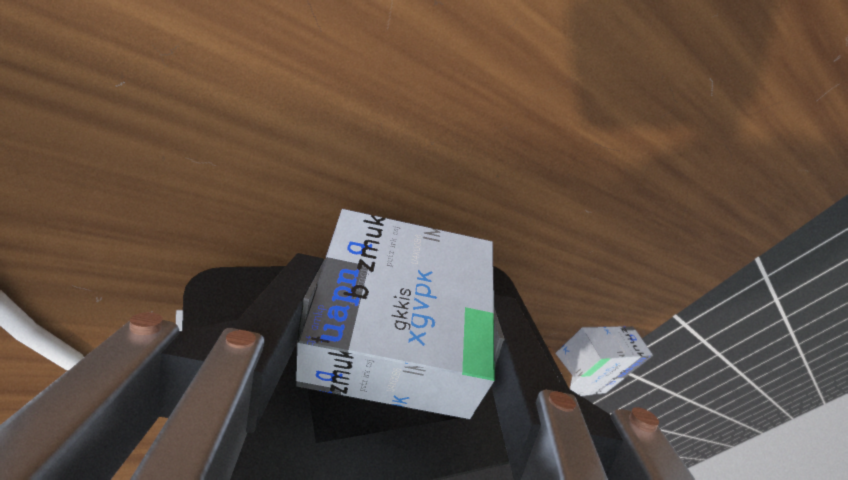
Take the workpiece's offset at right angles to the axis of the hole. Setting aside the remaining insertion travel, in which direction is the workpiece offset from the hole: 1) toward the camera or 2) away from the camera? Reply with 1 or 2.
2
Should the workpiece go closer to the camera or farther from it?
Closer
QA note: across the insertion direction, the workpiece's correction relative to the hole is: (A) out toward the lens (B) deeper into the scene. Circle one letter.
A
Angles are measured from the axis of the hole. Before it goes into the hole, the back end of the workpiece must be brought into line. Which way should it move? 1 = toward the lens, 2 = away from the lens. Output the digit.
2
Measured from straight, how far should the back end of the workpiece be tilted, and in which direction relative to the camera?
5°, away from the camera
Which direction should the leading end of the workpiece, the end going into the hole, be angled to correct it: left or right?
left
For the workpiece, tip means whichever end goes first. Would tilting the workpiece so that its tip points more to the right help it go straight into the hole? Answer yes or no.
no
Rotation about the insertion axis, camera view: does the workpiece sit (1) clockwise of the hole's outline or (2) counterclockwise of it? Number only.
1
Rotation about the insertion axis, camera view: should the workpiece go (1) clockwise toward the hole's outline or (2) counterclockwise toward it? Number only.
2
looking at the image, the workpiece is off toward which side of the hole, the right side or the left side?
the right side
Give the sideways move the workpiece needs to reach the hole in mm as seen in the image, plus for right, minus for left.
-0.9 mm
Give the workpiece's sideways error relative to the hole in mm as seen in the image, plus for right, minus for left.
+0.9 mm
